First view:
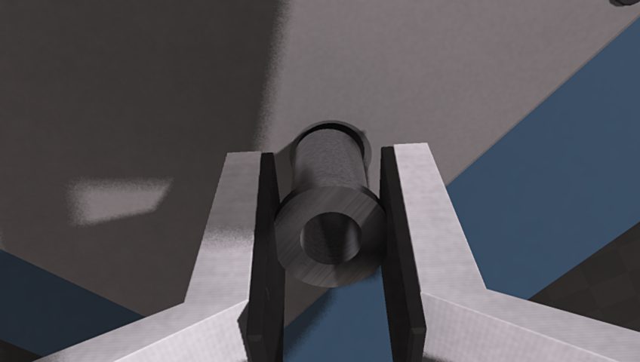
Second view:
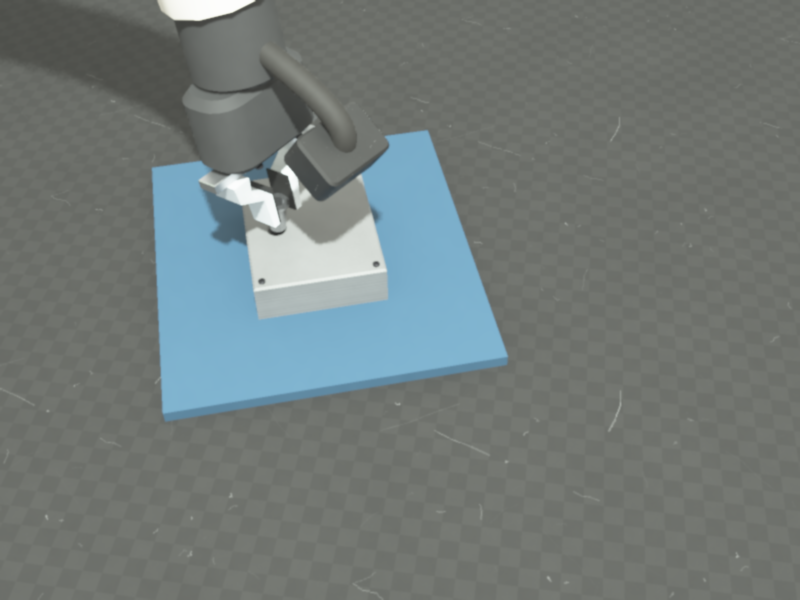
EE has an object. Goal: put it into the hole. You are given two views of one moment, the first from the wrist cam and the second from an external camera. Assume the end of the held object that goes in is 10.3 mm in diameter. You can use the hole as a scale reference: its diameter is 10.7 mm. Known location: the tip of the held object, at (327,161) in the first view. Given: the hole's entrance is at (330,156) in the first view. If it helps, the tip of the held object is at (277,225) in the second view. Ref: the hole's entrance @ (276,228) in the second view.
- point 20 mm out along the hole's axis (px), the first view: (336,241)
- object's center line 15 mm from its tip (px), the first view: (330,210)
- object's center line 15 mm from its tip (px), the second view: (277,208)
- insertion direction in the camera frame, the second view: [0.02, 0.69, 0.73]
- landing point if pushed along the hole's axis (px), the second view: (278,228)
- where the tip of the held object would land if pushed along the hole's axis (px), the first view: (327,151)
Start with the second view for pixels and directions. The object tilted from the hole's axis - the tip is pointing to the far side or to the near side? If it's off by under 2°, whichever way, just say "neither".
far side
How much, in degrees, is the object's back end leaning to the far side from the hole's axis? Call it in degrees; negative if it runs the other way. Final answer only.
-6
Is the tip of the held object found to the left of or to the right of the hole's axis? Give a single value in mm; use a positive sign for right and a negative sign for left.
1.0
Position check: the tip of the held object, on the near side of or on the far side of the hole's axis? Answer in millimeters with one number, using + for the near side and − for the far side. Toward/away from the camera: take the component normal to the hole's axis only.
0.3
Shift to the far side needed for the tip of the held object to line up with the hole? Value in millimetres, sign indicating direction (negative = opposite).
0.3
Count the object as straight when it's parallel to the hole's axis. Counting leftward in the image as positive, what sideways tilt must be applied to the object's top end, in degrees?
6°
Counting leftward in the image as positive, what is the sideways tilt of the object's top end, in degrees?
-6°
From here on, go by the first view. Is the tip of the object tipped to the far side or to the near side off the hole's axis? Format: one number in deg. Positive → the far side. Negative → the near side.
8
